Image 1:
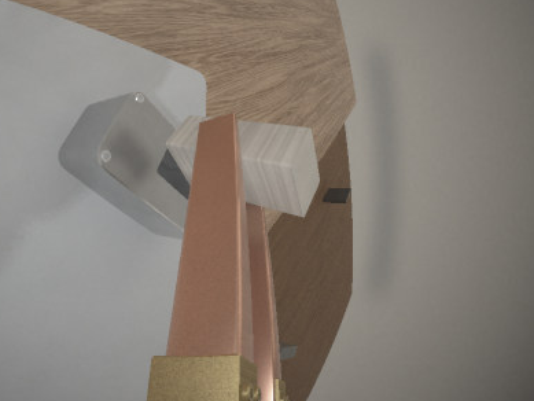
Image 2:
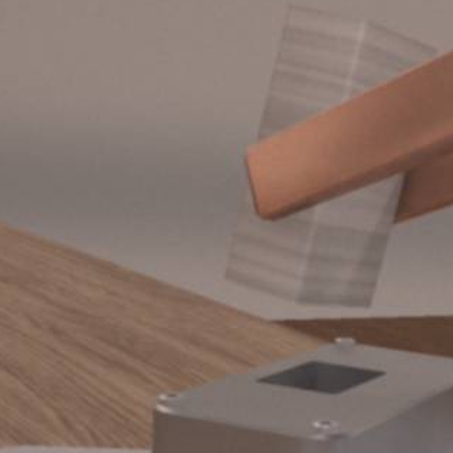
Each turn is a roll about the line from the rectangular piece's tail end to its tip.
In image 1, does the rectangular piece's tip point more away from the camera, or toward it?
Away
